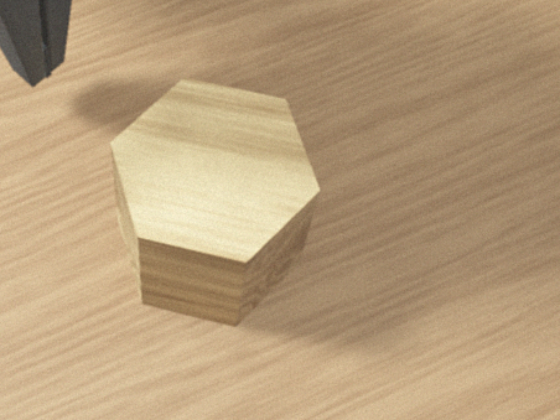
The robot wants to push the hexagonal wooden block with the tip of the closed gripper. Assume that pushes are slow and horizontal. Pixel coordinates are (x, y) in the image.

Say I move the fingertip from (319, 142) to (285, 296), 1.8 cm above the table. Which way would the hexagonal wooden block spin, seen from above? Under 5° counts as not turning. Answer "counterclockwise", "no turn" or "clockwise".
clockwise
